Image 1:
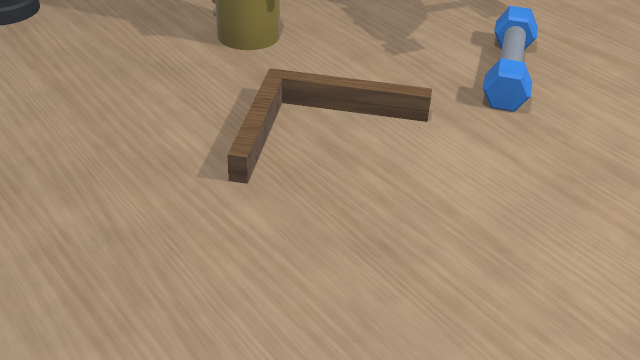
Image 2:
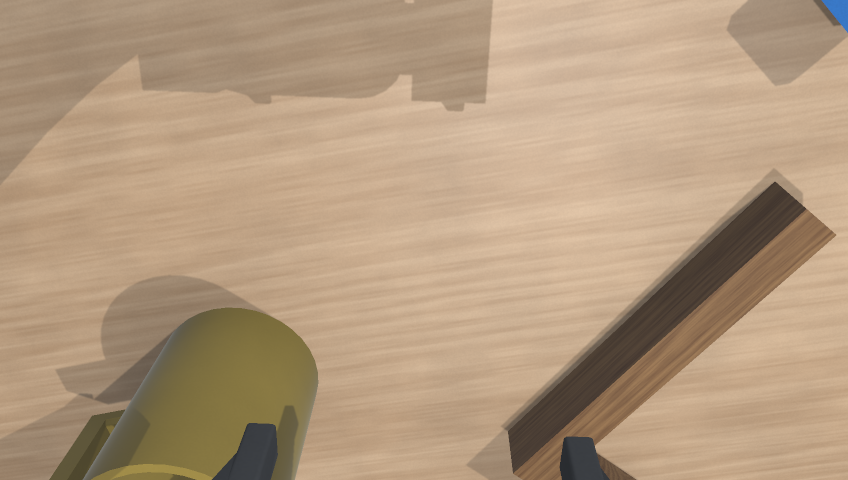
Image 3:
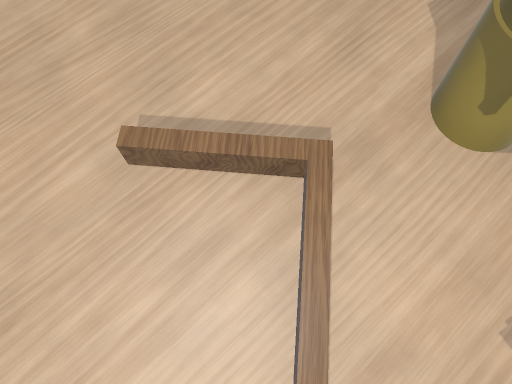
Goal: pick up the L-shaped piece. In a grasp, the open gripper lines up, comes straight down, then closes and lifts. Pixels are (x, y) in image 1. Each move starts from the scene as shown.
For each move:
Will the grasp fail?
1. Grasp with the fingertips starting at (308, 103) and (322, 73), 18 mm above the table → No.
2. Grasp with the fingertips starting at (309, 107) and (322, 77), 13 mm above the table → No.
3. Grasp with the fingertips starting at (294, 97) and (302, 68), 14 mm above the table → No.
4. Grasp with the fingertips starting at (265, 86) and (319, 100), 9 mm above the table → Yes.
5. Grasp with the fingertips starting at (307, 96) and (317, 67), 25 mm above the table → No.
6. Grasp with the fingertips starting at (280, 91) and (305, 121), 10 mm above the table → Yes.
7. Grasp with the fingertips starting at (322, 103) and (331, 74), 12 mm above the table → No.
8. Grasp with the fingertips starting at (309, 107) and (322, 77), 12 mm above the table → No.
